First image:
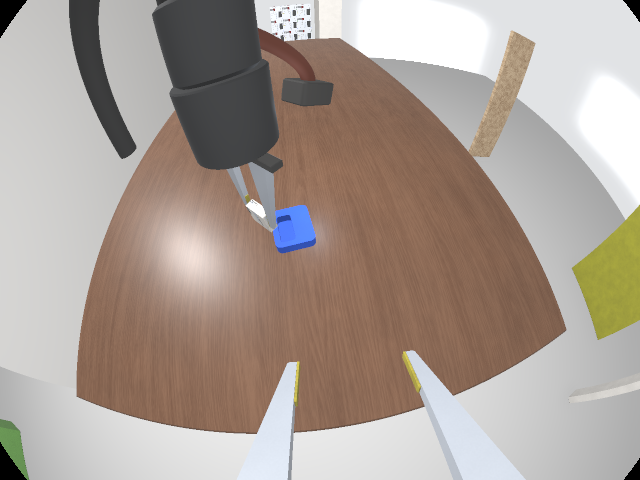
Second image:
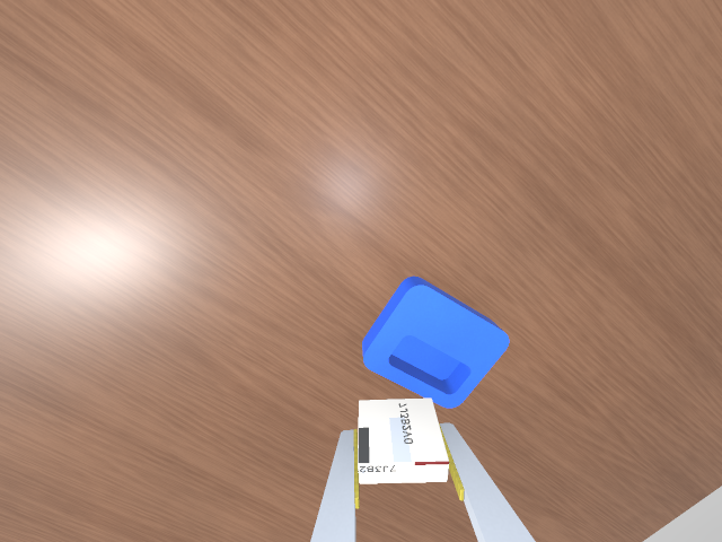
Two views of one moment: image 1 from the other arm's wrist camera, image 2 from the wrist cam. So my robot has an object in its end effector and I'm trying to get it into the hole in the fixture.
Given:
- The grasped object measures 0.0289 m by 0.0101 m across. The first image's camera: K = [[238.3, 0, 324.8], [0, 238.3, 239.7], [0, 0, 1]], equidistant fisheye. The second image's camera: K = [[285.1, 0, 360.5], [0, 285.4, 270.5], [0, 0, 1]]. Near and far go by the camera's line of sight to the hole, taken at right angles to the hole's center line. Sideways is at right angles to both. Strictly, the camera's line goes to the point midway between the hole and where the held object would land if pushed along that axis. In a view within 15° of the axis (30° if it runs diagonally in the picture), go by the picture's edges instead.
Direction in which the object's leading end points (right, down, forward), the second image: [0.01, -0.39, 0.92]
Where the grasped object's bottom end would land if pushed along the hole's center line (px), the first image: (267, 227)
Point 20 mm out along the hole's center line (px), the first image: (282, 216)
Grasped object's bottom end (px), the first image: (265, 222)
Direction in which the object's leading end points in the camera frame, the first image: [0.13, 0.50, 0.86]
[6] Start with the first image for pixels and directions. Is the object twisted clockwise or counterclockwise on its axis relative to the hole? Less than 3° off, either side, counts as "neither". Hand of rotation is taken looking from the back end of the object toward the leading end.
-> Counterclockwise
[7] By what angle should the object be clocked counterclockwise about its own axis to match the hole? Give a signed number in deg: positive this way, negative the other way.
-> -35
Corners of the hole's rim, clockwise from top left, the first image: (276, 217), (289, 214), (296, 239), (281, 242)
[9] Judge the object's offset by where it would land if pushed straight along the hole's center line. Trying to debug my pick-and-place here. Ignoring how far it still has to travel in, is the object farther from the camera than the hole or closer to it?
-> Farther
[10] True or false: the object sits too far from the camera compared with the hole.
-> True
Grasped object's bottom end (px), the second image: (395, 407)
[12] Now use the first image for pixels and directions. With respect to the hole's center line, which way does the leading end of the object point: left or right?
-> Right
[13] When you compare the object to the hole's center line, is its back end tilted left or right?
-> Left
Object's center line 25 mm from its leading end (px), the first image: (257, 208)
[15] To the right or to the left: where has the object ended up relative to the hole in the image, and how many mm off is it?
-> To the left, 19 mm
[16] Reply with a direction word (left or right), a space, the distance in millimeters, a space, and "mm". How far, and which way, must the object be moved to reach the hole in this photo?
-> right 19 mm
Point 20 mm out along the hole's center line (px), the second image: (446, 400)
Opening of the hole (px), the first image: (285, 227)
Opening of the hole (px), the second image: (430, 366)
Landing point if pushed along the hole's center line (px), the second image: (392, 393)
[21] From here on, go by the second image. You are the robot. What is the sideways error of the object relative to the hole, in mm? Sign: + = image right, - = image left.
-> -19 mm
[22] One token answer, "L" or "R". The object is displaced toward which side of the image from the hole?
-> L
